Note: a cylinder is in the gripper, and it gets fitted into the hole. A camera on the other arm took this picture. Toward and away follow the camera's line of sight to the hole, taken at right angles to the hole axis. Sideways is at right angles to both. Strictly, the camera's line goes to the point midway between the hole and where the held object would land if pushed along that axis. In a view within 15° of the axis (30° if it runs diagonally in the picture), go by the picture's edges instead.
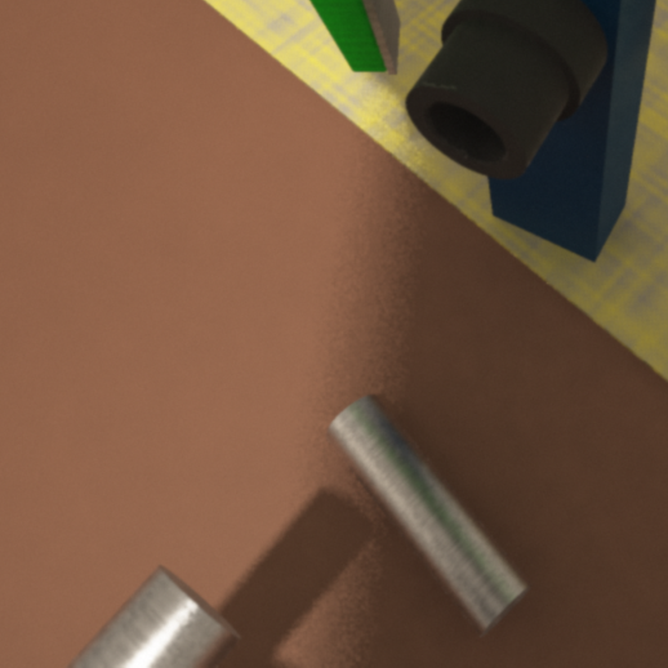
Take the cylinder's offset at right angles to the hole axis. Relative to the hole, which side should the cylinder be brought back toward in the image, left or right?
Left
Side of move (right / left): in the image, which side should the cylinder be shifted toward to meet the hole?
Left
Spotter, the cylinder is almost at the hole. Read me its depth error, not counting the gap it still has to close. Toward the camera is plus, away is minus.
-3 mm
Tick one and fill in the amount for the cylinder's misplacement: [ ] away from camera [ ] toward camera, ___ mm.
Away from camera, 3 mm
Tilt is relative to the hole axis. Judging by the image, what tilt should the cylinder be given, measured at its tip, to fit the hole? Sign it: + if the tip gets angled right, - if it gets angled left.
-9.8°
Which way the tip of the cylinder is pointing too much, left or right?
It points too much to the right.
